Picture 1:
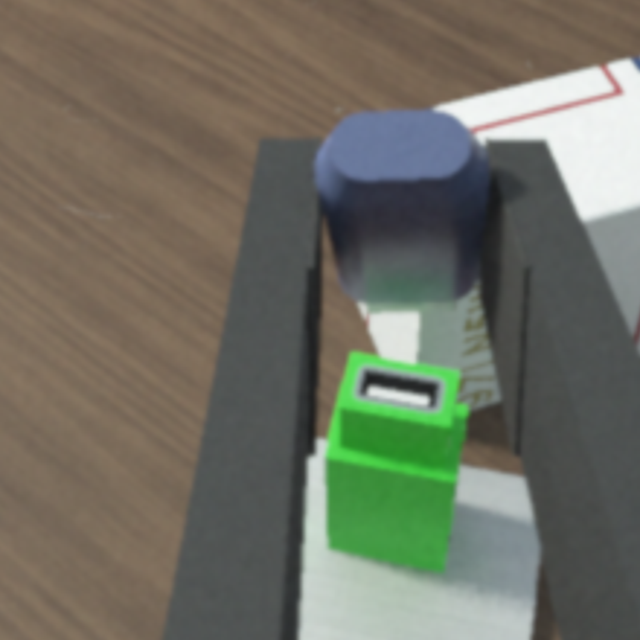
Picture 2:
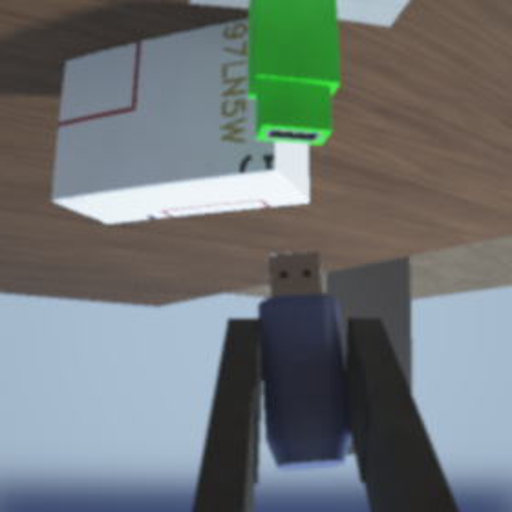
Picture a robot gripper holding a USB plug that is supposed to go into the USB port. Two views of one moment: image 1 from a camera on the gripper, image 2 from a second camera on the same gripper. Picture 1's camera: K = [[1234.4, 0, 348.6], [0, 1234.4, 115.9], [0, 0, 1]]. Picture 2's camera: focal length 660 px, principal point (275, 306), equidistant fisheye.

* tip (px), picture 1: (410, 297)
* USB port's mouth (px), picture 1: (399, 388)
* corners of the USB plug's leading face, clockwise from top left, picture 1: (366, 282), (453, 280), (455, 311), (366, 314)
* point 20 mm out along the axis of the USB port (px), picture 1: (403, 315)
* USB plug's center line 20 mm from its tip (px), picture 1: (406, 246)
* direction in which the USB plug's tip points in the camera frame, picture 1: [0.06, 0.44, 0.90]
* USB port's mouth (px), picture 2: (293, 135)
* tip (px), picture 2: (293, 257)
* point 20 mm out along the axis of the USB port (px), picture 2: (293, 209)
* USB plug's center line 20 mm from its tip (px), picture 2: (300, 335)
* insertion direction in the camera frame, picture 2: [0.00, -0.99, 0.12]
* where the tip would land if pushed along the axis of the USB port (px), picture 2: (292, 125)
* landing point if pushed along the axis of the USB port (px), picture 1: (402, 424)
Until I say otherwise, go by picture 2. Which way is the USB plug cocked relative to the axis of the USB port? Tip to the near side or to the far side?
far side
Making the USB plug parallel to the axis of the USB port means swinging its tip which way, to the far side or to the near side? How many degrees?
18° to the near side
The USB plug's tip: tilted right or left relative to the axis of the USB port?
left
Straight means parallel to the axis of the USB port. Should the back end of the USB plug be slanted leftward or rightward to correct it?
It should be slanted leftward.
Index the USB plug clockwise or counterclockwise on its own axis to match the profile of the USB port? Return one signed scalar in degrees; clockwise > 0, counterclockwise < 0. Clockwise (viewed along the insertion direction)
+12
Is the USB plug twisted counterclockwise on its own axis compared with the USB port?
yes
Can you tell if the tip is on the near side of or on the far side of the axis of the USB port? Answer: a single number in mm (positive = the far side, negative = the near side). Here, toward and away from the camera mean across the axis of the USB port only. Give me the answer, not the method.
-6.5
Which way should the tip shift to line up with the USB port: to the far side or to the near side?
far side
